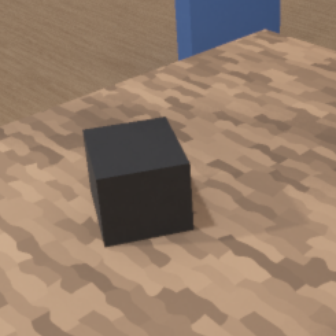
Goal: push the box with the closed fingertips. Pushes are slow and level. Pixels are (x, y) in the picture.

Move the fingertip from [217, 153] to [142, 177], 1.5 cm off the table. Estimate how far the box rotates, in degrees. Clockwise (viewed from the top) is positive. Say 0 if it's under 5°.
-46
